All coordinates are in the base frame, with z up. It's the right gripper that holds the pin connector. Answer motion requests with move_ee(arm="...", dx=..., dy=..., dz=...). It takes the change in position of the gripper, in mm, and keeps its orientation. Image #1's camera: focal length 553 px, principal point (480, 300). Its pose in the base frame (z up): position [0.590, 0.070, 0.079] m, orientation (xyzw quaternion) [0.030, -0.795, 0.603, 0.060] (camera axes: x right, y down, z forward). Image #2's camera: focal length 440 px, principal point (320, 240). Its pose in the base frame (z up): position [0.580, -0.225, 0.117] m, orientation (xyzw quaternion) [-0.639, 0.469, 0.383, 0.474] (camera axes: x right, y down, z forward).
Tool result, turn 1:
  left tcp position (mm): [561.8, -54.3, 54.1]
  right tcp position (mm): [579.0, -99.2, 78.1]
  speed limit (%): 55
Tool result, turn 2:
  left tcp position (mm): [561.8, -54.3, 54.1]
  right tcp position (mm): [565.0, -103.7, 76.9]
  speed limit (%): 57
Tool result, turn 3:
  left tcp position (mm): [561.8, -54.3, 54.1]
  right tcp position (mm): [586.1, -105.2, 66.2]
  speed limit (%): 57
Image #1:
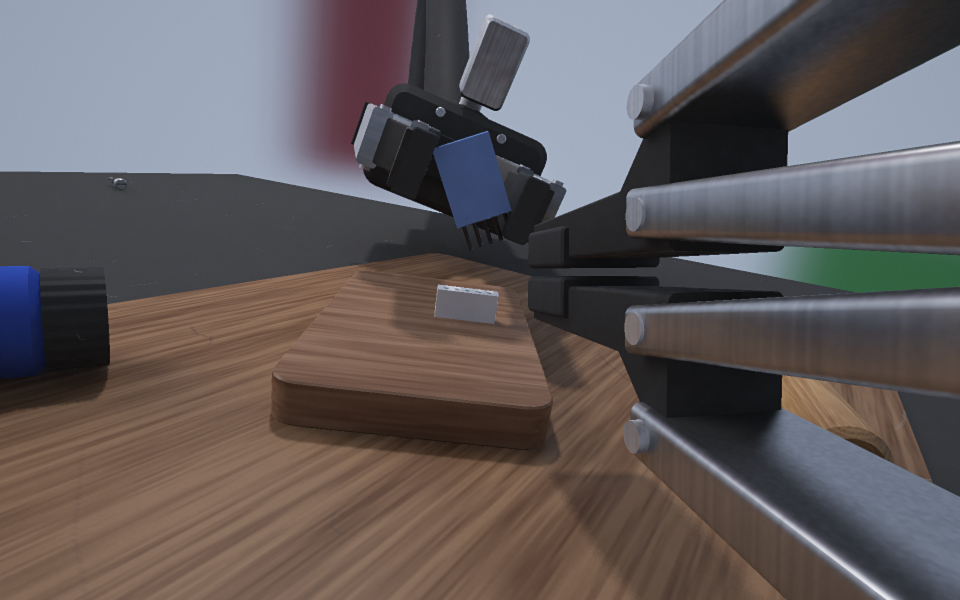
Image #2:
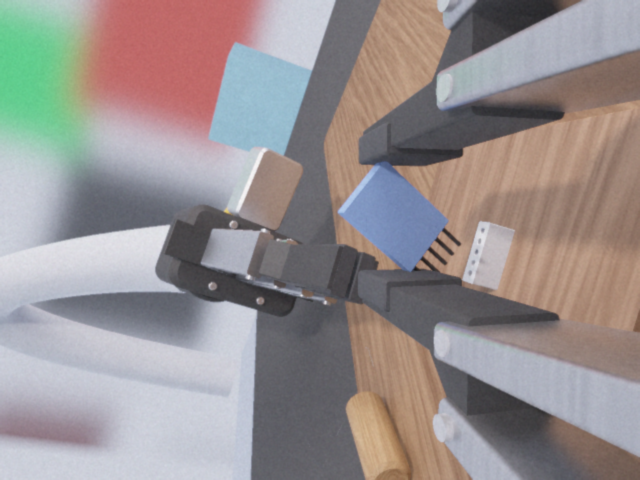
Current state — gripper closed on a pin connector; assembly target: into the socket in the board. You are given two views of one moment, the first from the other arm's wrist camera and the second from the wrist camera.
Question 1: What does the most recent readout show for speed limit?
57%
